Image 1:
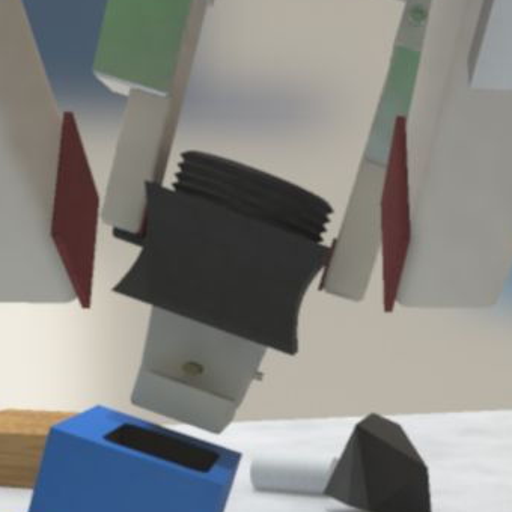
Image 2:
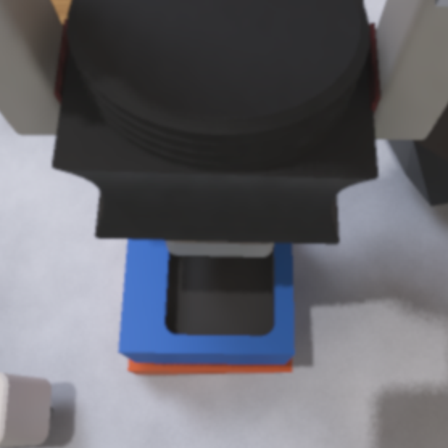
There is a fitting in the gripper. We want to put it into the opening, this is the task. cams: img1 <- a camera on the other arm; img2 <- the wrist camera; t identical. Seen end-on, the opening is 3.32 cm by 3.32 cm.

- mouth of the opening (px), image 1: (164,446)
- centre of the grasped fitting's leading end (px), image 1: (182,414)
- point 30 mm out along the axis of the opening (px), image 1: (191,354)
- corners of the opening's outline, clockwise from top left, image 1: (98,438), (126,421), (222,454), (206,474)
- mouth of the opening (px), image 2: (220,282)
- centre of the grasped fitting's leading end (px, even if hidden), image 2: (220,209)
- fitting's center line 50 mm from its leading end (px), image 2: (220,114)
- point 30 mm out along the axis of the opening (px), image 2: (218,252)
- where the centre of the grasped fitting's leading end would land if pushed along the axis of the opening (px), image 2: (221,218)
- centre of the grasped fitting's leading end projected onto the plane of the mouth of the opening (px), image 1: (175,435)

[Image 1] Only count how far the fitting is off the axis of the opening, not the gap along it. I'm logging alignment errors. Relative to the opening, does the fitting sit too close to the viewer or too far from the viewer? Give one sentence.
It sits too far from the viewer.

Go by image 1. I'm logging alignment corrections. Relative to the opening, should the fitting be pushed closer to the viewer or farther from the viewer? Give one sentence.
It should be pushed closer to the viewer.

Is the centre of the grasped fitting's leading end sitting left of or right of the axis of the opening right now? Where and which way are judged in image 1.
right

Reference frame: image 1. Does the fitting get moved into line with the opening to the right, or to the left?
left

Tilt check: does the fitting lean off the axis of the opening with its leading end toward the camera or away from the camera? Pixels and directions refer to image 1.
toward

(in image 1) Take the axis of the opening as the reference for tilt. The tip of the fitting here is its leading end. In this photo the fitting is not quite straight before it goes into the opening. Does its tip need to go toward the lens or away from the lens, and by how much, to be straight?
Away from the lens, 2°

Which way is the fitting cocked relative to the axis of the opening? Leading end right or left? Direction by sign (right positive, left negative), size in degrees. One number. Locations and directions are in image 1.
-1

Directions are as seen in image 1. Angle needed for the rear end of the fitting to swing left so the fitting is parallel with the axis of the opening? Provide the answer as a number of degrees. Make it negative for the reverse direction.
+1

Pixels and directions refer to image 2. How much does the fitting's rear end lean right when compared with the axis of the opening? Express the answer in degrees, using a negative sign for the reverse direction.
+1
